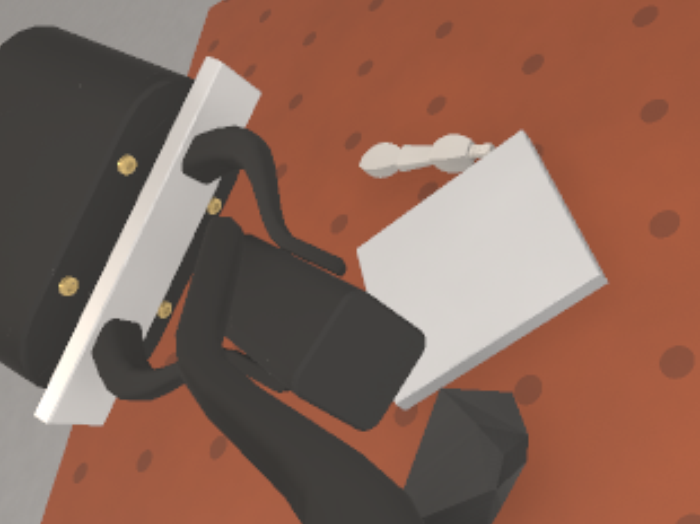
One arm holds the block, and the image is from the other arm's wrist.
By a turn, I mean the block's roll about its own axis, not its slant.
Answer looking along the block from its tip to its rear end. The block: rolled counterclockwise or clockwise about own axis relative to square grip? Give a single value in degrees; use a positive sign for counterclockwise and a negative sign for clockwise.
-9

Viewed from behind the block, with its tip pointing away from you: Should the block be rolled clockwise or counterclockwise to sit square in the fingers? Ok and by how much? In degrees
9 deg clockwise

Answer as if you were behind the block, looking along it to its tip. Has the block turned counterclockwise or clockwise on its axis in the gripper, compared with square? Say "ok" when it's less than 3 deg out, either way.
Counterclockwise

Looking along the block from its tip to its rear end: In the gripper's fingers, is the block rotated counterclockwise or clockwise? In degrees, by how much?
9 deg clockwise
